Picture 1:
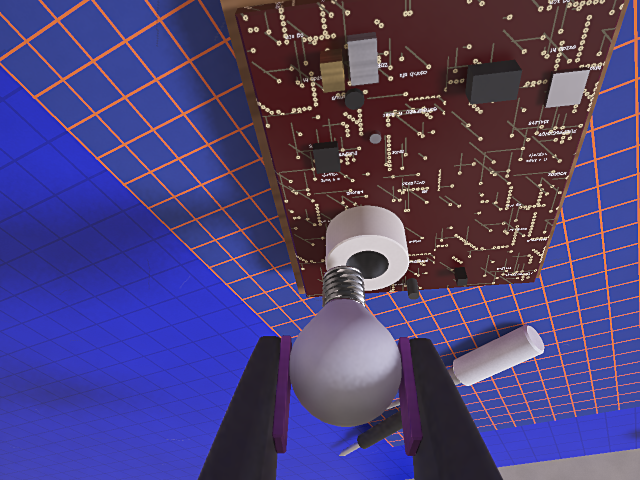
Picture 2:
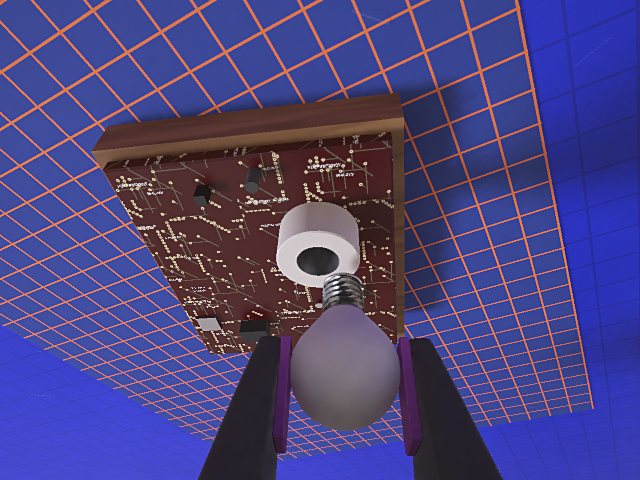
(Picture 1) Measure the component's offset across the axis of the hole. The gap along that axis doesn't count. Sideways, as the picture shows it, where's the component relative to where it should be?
Too far left
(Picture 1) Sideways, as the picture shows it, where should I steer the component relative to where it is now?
Further right
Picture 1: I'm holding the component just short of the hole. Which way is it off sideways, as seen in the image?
Left.
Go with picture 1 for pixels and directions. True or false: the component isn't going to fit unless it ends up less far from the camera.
False
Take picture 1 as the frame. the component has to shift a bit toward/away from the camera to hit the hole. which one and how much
away, 3 mm
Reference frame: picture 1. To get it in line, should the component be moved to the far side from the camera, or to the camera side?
To the far side from the camera, 3 mm.
